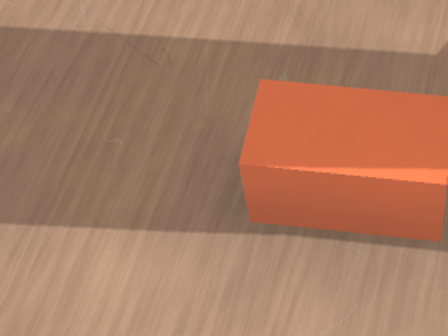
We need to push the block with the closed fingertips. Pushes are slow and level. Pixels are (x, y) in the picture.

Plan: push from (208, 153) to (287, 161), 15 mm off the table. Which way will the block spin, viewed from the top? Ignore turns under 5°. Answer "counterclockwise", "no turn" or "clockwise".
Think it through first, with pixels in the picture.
In the picture, it goes mostly right.
The center of mass is at (350, 160). Projected to the push's height, it's at (350, 167).
The push's line passes through the center of mass.
Pushing right, through the center of mass, slides it with almost no turn.
Answer: no turn
